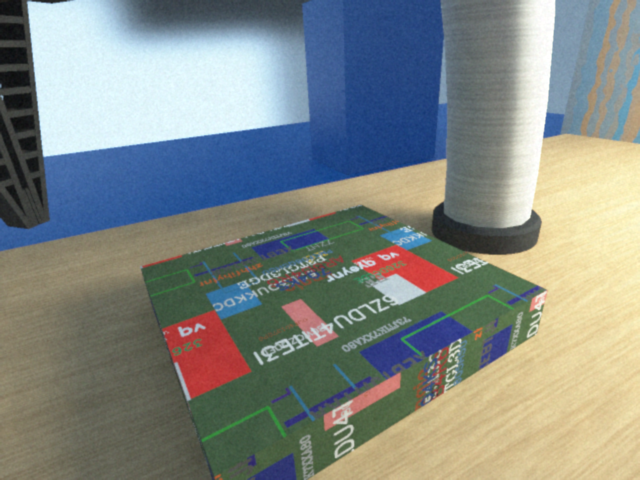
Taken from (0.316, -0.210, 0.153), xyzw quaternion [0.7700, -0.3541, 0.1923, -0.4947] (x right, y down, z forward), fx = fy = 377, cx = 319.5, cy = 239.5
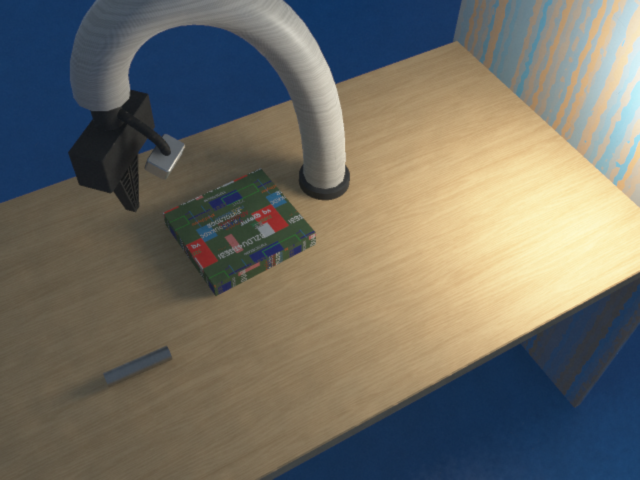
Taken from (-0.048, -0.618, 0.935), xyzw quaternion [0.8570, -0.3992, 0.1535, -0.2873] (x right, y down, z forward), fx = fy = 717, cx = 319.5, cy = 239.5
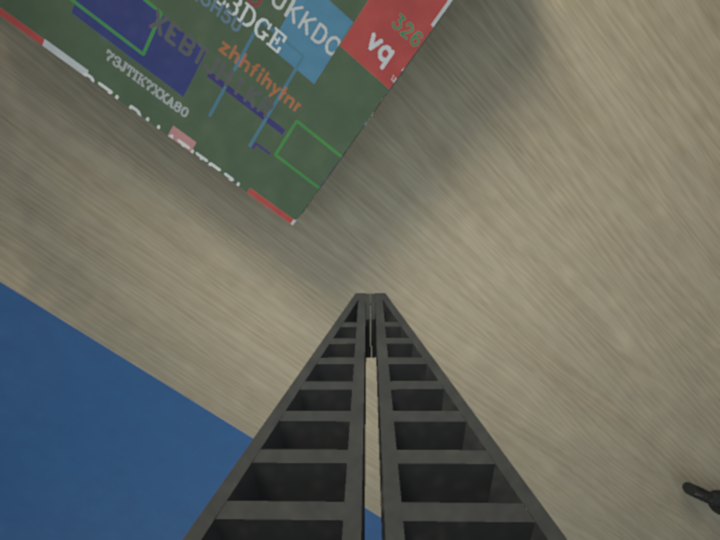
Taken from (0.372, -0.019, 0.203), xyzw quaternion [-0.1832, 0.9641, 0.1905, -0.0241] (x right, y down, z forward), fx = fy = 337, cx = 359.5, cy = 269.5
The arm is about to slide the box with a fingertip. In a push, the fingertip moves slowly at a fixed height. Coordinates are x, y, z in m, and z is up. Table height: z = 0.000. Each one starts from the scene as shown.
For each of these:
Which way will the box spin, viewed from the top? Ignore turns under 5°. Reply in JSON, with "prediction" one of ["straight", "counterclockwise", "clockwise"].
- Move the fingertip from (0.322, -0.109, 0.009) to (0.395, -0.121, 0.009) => {"prediction": "counterclockwise"}
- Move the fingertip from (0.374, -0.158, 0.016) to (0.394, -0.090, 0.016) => {"prediction": "clockwise"}
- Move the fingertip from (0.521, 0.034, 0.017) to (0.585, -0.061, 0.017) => {"prediction": "clockwise"}
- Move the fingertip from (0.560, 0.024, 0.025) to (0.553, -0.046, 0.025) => {"prediction": "clockwise"}
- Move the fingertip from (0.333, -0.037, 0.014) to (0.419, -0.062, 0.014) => {"prediction": "straight"}
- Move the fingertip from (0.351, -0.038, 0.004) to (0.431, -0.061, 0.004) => {"prediction": "straight"}
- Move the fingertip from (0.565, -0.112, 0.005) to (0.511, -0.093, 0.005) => {"prediction": "straight"}
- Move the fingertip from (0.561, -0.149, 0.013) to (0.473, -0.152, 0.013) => {"prediction": "clockwise"}
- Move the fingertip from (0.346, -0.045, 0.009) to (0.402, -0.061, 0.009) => {"prediction": "straight"}
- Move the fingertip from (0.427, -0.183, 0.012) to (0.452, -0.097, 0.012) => {"prediction": "straight"}
